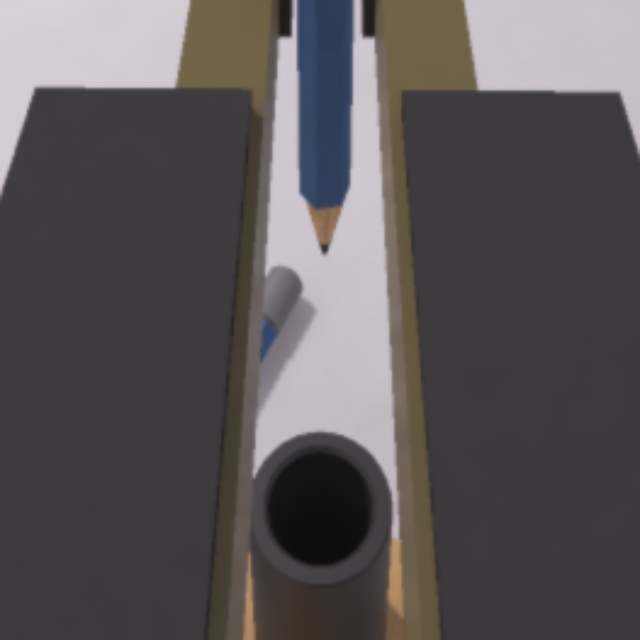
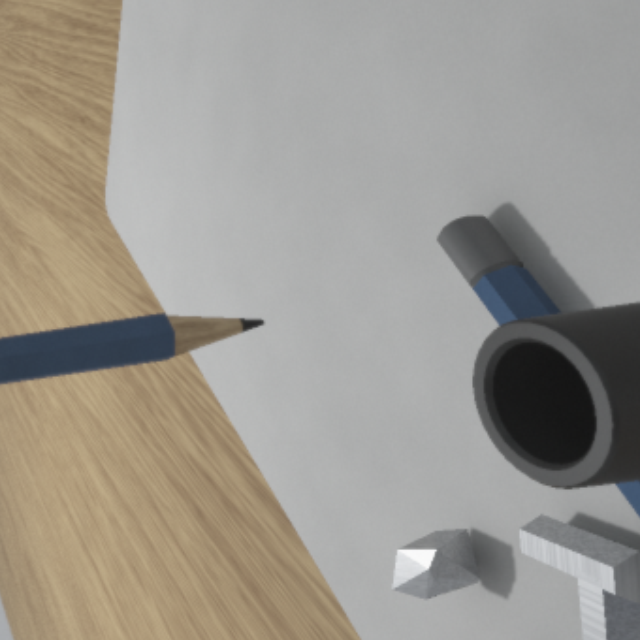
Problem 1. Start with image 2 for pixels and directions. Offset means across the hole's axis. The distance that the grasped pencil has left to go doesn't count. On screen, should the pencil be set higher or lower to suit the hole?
lower
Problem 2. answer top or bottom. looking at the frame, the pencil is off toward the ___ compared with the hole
top
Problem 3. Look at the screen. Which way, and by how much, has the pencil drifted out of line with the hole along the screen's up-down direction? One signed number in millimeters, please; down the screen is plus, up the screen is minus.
-16.4 mm
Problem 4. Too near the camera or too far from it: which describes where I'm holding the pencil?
Too far from it.
